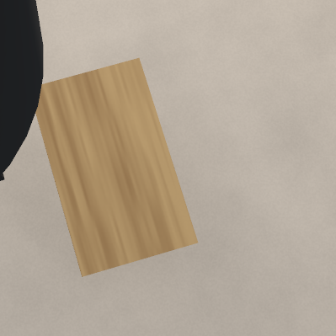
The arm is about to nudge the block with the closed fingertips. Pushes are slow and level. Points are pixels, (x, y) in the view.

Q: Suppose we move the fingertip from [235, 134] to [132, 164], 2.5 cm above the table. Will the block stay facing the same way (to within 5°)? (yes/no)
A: yes
